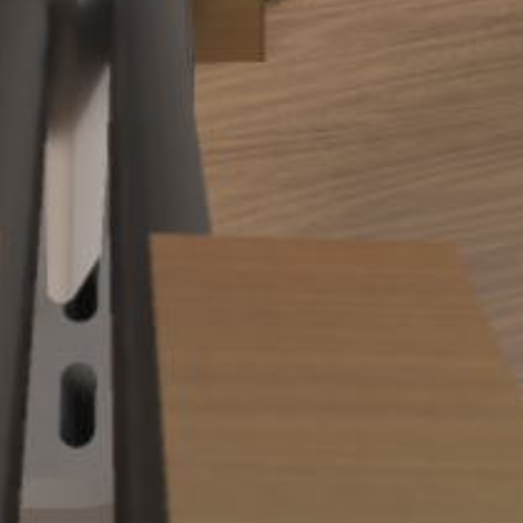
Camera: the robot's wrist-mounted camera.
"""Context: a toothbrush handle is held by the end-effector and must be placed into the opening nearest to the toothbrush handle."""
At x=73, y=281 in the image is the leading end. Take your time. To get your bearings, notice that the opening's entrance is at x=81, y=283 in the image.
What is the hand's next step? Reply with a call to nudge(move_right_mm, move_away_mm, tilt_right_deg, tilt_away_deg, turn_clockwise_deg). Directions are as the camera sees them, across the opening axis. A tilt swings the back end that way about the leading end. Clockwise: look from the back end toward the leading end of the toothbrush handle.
nudge(0.8, 0.9, -5, 5, -30)

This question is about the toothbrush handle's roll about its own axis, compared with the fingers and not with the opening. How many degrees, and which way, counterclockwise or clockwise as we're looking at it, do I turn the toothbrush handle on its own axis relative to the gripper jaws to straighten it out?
30 degrees counterclockwise

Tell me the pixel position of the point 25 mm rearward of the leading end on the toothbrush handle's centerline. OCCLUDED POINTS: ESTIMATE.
x=76, y=198

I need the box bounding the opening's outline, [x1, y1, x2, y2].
[62, 245, 99, 322]

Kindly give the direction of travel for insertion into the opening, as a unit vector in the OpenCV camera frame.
[0.08, 0.60, 0.79]

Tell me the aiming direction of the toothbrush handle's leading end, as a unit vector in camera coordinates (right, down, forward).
[-0.02, 0.55, 0.84]

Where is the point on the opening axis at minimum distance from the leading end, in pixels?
x=78, y=272

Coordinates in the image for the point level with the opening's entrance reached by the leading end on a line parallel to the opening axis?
x=76, y=291
